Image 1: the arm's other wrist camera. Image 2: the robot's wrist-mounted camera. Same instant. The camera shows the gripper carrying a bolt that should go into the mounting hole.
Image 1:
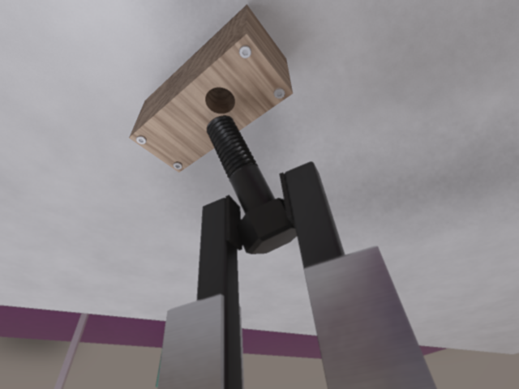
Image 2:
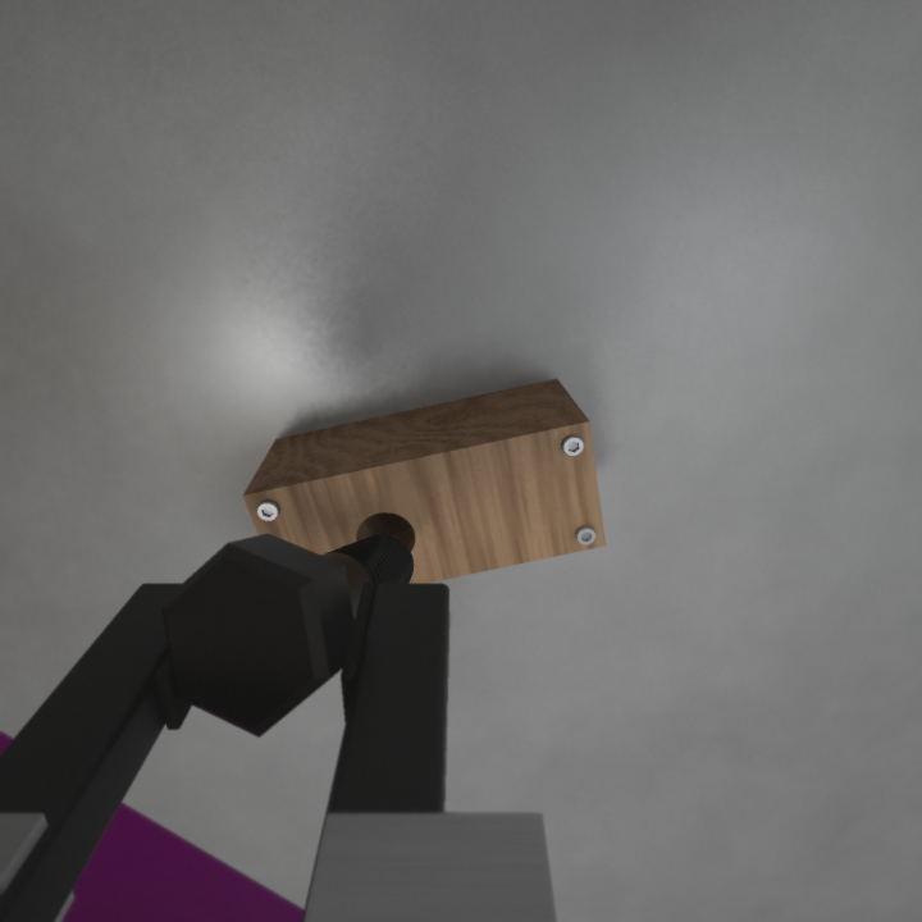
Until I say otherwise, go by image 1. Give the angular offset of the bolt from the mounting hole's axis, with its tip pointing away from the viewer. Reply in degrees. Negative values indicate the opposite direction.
-10
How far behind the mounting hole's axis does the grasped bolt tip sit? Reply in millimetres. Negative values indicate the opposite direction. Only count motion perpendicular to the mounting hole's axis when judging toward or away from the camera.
3.0
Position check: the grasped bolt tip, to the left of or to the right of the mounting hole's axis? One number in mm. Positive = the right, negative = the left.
1.3
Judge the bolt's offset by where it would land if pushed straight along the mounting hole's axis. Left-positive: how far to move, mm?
1.3 mm
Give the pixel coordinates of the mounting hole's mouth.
[220, 101]
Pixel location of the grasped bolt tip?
[220, 125]
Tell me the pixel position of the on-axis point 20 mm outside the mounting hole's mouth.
[217, 122]
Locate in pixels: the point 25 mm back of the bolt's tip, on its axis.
[238, 162]
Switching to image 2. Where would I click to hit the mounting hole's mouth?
[385, 538]
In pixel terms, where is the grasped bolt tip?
[385, 564]
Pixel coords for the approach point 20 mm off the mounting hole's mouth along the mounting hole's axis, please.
[382, 578]
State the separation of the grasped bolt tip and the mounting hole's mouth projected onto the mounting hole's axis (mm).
18.3
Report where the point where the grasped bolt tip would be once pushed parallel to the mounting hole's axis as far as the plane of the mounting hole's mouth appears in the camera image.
[388, 528]
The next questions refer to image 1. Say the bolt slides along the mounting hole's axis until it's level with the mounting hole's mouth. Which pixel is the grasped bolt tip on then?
[222, 106]
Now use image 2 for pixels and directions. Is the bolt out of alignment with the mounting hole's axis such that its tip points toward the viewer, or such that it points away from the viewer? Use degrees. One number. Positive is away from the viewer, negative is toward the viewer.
22
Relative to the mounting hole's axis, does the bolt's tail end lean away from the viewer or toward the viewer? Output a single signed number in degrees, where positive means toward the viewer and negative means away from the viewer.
22
